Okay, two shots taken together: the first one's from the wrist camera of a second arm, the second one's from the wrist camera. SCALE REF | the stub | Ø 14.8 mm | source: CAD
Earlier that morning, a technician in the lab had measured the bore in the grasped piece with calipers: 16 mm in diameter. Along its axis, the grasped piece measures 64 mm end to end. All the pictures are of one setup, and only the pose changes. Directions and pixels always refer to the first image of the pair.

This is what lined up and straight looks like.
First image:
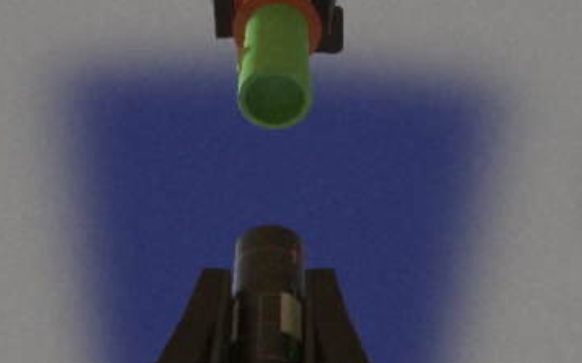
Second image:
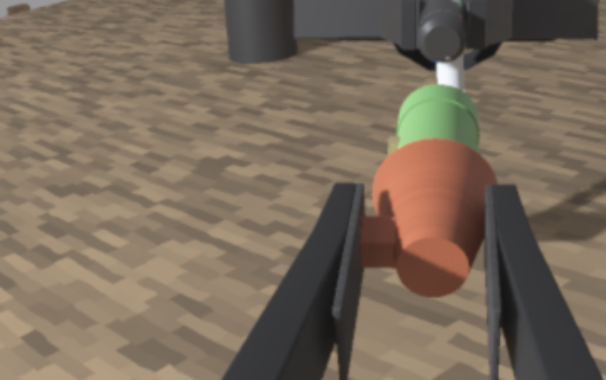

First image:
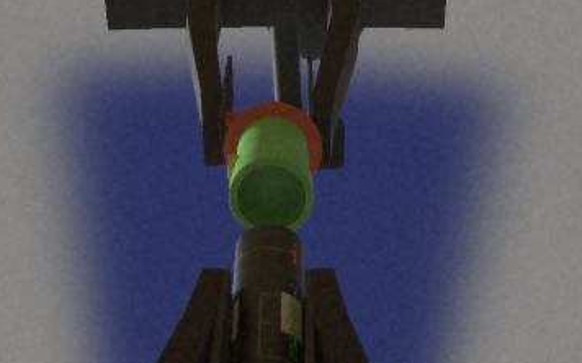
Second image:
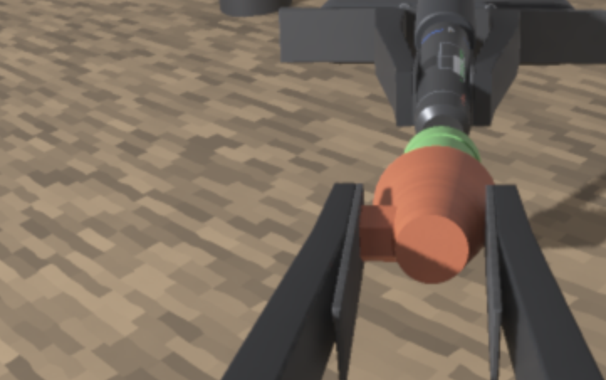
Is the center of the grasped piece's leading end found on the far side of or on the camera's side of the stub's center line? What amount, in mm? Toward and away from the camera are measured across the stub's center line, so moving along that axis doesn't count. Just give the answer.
0.4 mm to the camera's side
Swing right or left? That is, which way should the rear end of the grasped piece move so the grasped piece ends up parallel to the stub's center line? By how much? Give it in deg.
0 degrees
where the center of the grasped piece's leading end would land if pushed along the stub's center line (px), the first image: (270, 242)

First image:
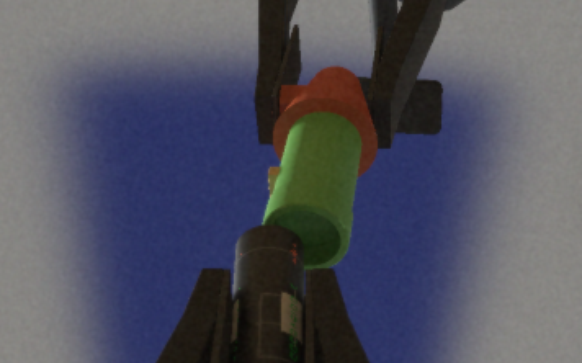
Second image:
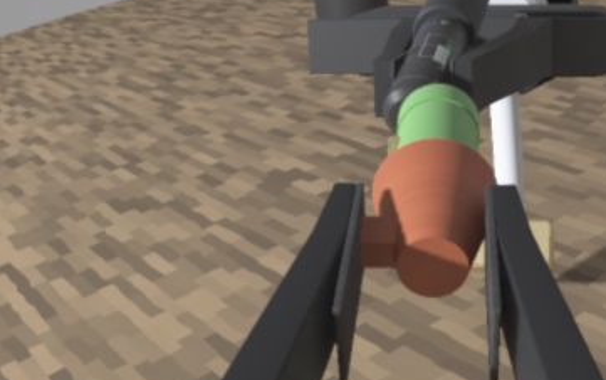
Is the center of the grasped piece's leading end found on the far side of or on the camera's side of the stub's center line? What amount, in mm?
0.0 mm
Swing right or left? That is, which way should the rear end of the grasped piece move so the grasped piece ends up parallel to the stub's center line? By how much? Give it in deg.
8 degrees left
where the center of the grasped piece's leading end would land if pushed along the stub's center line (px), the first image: (304, 243)
